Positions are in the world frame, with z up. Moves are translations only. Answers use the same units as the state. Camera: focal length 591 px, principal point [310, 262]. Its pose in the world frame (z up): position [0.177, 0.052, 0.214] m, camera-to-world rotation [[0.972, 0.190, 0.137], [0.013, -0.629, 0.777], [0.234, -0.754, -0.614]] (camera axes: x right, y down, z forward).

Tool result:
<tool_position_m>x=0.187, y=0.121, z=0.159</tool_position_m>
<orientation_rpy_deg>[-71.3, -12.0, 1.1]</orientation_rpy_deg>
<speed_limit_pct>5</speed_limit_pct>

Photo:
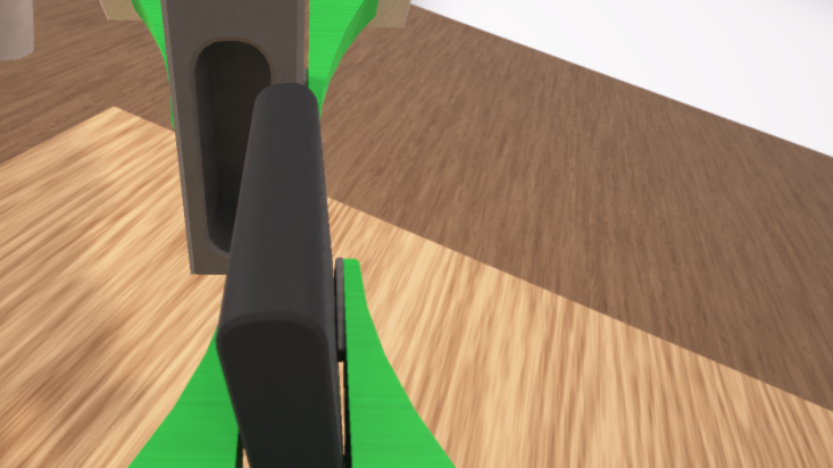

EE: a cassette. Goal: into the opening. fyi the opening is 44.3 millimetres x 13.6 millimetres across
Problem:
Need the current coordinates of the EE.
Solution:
x=0.187, y=0.121, z=0.159

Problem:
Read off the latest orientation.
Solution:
[-71.3, -12.0, 1.1]

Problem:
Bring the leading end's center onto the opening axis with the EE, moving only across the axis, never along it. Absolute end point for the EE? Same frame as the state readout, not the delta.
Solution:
x=0.175, y=0.121, z=0.157
